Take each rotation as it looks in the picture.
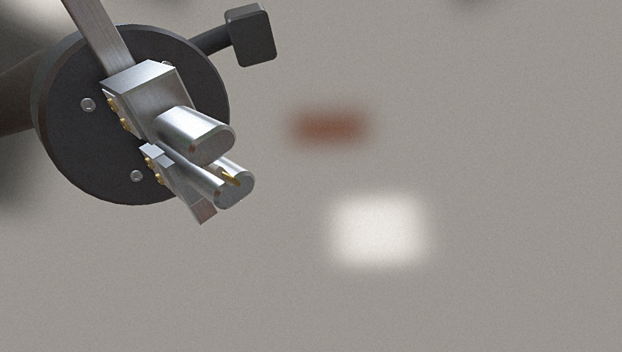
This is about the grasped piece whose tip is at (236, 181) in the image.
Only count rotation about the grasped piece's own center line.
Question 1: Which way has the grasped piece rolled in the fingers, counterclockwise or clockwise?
Counterclockwise
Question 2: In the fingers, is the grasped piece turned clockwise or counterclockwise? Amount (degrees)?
17° counterclockwise
